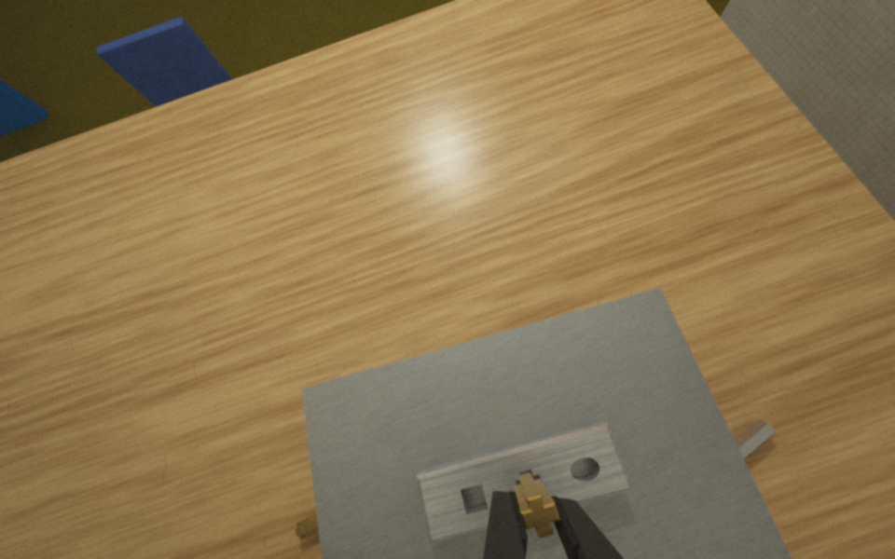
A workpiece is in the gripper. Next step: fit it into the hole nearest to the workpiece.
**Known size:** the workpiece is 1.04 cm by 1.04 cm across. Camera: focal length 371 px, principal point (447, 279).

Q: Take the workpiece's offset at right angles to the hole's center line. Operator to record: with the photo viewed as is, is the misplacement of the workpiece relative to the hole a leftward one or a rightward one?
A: Leftward
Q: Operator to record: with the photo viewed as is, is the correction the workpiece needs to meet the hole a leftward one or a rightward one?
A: Rightward
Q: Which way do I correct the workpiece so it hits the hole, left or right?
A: right
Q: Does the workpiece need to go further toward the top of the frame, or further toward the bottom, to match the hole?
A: Further toward the bottom
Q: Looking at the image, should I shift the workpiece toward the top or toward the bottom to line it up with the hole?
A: Shift it toward the bottom of the image.
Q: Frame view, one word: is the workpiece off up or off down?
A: up
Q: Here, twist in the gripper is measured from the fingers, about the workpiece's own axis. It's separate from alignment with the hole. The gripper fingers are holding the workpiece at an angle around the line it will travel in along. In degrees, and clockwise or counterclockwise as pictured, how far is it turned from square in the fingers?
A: 21.1 degrees, counterclockwise
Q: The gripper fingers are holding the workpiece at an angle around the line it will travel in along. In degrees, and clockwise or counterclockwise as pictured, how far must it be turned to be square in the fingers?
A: 21.1 degrees, clockwise
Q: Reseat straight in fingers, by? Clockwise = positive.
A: +21.1°
